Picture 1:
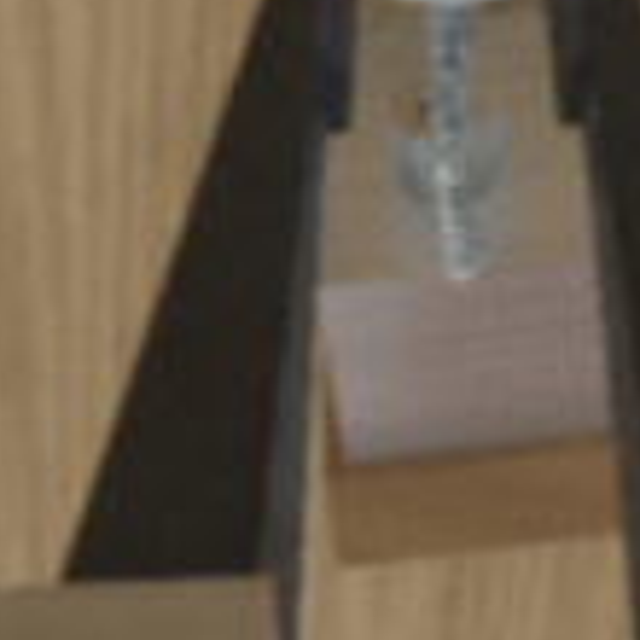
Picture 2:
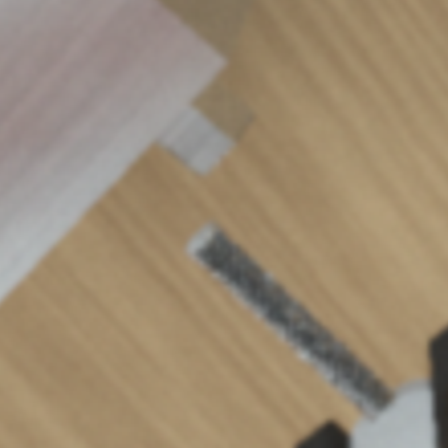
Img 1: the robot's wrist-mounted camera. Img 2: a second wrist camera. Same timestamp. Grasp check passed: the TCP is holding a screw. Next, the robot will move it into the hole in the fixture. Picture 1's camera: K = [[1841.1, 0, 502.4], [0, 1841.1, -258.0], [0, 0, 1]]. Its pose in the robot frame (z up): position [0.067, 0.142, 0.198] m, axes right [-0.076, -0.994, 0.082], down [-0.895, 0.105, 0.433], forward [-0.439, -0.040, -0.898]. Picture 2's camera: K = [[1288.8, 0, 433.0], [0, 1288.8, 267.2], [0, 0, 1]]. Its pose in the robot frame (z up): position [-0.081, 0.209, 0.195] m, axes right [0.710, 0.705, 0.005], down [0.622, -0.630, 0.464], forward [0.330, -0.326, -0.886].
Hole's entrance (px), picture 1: (441, 106)
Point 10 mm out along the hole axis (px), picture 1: (432, 29)
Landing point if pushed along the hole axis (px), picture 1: (458, 269)
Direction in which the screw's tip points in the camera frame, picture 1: [0.01, 0.90, 0.44]
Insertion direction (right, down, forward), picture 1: [0.08, 0.90, 0.44]
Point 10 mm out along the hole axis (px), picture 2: (282, 193)
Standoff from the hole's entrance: 0.9 mm
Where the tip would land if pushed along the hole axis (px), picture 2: (194, 231)
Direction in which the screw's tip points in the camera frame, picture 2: [-0.66, -0.67, -0.35]
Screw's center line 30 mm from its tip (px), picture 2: (376, 400)
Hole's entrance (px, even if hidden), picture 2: (226, 145)
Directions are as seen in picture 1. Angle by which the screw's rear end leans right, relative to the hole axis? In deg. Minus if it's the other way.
+4
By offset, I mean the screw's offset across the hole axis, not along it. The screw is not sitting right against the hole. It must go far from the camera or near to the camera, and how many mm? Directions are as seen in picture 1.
Far from the camera, by 25.5 mm.
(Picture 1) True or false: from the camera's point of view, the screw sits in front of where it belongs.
True
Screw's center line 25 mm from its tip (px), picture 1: (452, 43)
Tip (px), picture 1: (457, 262)
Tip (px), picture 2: (200, 236)
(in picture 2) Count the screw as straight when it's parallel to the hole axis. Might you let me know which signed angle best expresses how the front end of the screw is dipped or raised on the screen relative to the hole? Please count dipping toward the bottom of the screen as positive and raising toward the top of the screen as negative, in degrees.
-4°
